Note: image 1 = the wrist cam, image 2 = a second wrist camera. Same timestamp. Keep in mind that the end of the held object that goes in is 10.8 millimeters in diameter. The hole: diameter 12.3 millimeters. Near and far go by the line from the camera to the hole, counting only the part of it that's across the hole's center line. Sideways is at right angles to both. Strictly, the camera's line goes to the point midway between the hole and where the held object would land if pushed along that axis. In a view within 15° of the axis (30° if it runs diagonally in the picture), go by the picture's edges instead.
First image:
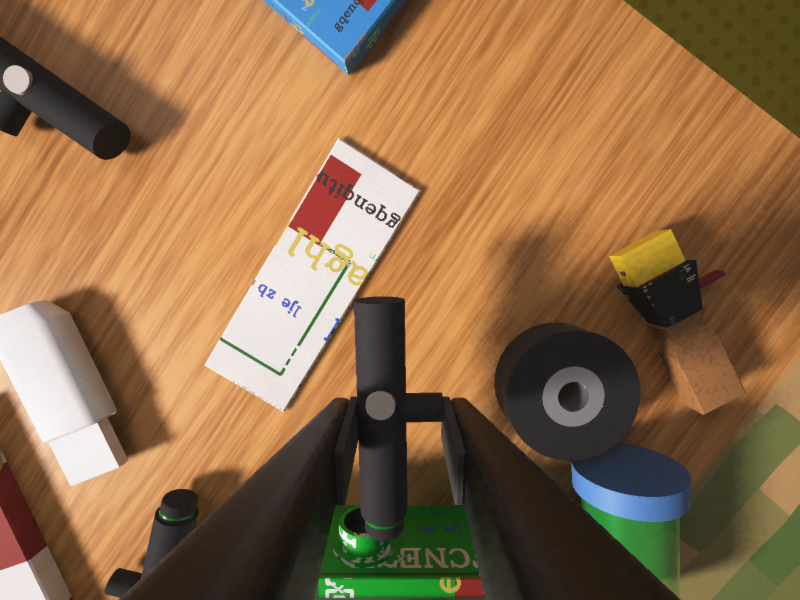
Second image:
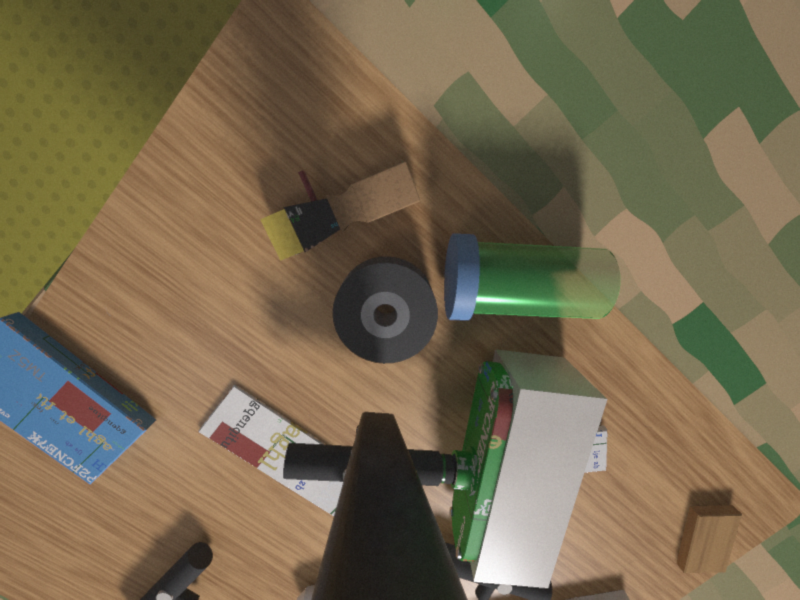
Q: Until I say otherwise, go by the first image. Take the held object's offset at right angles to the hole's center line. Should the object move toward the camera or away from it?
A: away
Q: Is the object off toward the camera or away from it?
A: toward
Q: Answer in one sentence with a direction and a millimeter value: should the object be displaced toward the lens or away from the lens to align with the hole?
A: It should be displaced 8.2 mm away from the lens.
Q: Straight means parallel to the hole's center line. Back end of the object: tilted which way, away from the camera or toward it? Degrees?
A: Toward the camera, 3°
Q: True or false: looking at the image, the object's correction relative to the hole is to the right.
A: False
